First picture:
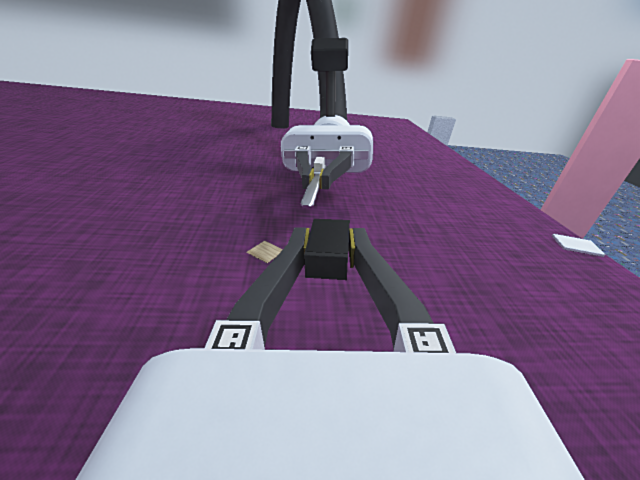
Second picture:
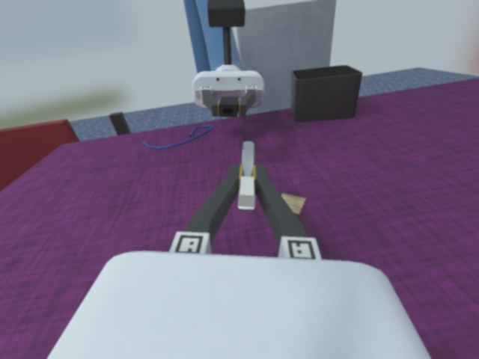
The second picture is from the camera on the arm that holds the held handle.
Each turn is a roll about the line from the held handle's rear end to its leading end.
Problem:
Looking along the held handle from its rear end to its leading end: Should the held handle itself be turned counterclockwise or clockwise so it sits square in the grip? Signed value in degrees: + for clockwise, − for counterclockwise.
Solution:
0.0

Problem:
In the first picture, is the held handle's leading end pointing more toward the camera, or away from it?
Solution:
toward
